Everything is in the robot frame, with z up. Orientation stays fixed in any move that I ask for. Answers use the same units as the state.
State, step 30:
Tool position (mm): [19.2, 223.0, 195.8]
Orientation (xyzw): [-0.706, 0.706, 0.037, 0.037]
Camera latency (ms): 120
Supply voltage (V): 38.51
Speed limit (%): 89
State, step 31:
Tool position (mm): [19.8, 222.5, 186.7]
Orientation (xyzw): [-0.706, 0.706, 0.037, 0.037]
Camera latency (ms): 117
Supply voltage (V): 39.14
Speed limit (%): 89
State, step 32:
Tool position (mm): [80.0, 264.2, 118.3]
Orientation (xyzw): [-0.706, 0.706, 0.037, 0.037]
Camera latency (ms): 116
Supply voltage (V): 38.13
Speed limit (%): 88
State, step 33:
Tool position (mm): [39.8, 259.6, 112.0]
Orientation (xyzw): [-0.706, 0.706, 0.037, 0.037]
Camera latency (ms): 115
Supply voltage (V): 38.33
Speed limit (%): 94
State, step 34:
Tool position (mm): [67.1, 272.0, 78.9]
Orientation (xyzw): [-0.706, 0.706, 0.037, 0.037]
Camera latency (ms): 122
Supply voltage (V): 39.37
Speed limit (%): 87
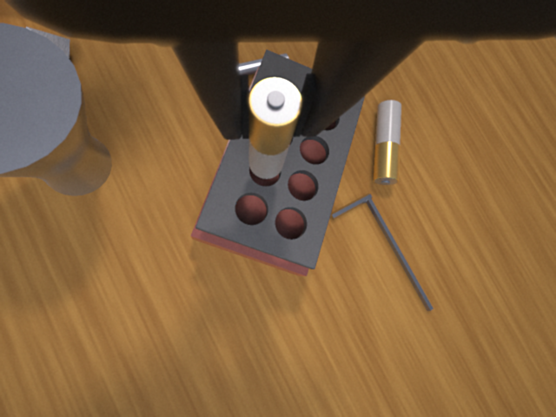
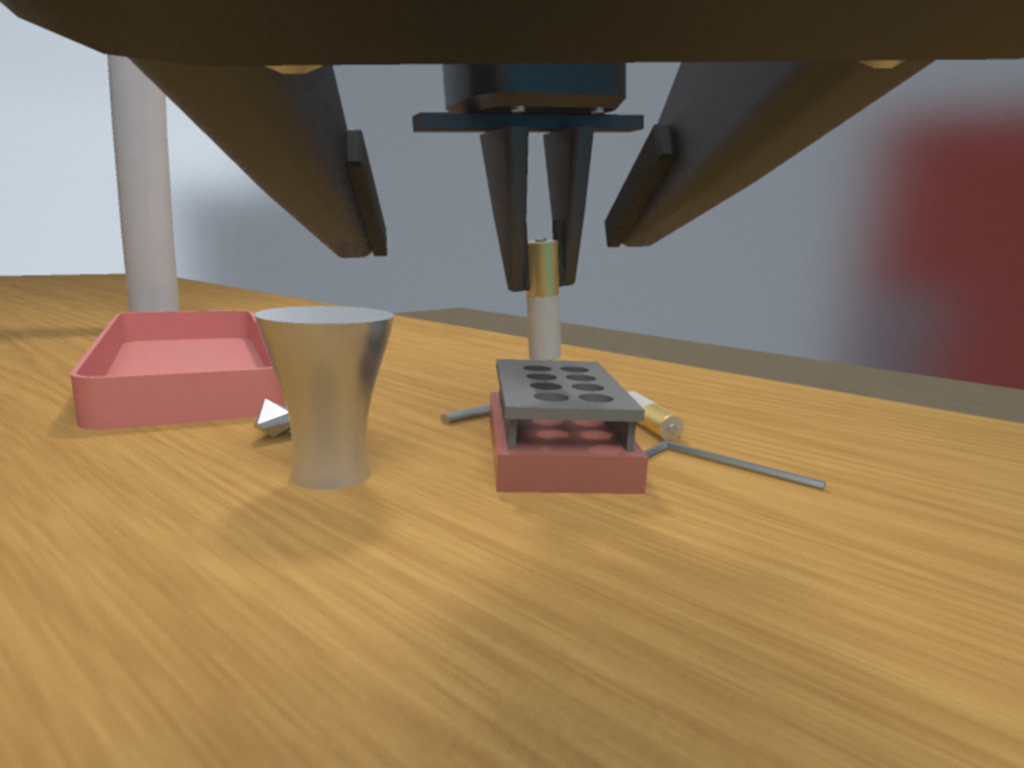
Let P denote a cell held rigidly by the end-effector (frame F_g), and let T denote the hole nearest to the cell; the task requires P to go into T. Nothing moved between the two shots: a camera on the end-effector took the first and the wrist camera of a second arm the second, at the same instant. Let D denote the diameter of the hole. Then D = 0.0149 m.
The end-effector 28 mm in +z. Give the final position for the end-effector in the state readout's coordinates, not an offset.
[67.1, 272.0, 106.9]
